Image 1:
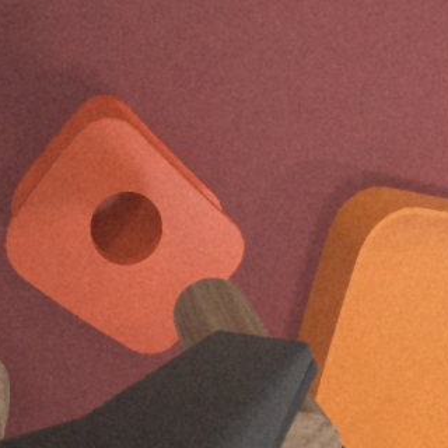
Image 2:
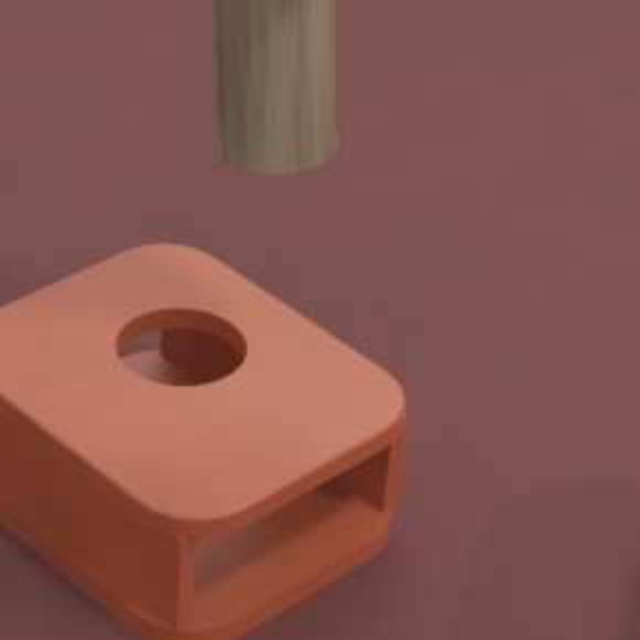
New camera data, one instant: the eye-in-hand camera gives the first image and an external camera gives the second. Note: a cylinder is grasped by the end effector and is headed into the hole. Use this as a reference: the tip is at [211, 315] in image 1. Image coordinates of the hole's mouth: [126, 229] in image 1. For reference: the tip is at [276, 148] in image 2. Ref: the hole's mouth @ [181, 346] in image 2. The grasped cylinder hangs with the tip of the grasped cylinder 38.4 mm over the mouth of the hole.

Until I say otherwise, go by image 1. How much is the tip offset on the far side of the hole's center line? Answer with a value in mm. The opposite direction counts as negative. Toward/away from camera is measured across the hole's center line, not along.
6
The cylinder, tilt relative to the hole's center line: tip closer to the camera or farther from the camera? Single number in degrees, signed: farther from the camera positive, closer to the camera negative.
7
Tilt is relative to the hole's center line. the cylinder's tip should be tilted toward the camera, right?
yes
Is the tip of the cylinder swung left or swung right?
It's swung right.
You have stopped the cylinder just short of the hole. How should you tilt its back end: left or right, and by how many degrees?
Right, 3°
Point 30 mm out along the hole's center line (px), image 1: [145, 291]
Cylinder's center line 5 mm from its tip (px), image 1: [217, 326]
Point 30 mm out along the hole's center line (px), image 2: [188, 181]
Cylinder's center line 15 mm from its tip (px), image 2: [274, 49]
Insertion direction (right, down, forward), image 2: [-0.05, 0.76, 0.65]
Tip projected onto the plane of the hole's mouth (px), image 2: [261, 362]
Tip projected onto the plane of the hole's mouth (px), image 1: [171, 234]
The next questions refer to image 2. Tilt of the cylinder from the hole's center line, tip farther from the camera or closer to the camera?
Closer
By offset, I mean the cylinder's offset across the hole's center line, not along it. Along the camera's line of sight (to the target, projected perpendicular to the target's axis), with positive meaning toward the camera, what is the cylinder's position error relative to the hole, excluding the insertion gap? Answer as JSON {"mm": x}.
{"mm": 3}
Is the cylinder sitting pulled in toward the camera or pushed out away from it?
Pulled in toward the camera, 3 mm.
